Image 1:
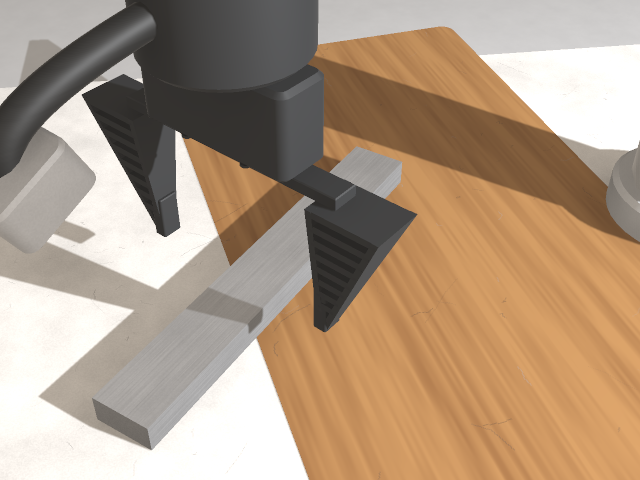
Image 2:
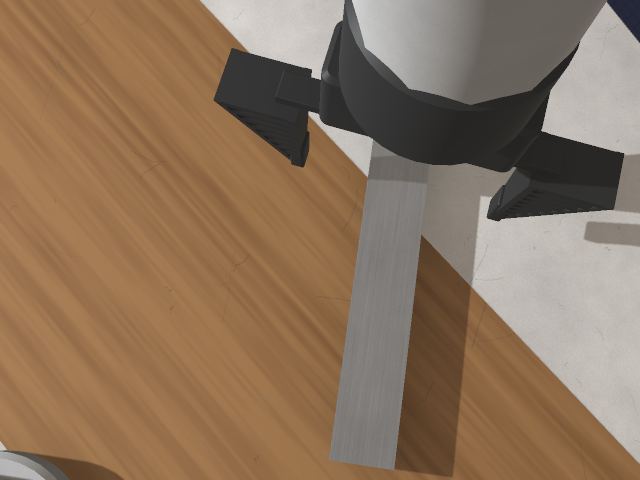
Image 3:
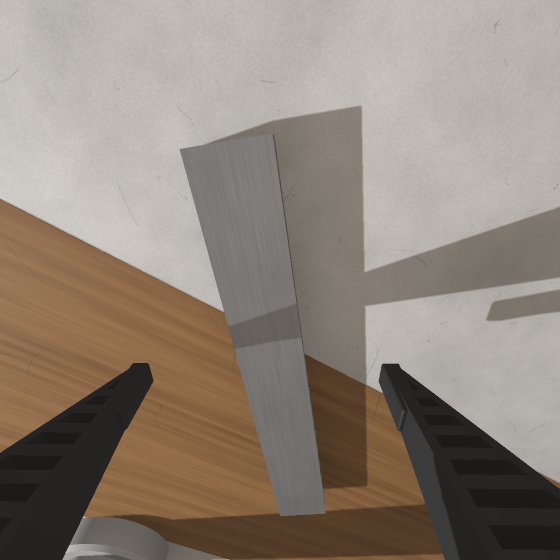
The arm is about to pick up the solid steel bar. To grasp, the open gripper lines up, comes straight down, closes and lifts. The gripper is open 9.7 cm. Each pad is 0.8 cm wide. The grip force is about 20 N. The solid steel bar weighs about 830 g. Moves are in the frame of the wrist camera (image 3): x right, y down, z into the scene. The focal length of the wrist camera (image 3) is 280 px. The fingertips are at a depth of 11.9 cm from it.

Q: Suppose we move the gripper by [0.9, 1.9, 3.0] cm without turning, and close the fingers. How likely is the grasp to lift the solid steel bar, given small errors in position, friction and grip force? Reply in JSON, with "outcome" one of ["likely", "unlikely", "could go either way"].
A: {"outcome": "likely"}
